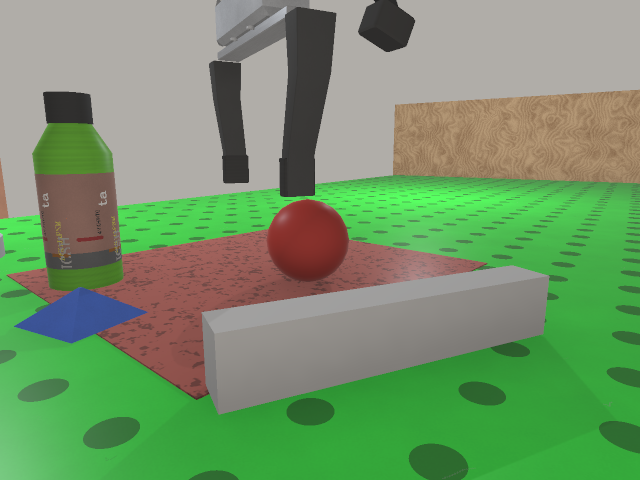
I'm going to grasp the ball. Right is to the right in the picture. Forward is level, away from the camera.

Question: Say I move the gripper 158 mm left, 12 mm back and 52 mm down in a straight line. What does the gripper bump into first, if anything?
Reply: The bottle
